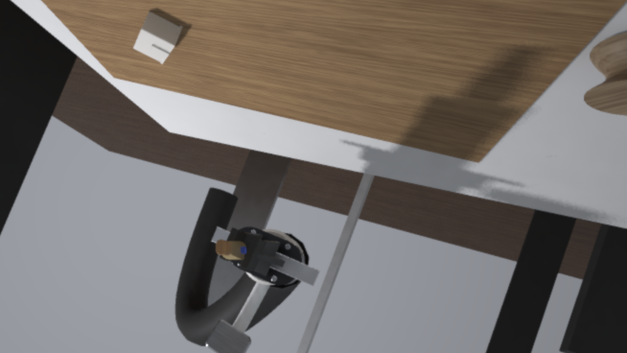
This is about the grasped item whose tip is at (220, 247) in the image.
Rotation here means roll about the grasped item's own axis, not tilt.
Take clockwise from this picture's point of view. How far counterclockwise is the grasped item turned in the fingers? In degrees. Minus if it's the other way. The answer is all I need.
25
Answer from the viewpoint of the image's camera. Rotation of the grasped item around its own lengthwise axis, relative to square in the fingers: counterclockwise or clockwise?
Counterclockwise
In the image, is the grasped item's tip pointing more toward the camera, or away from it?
Toward
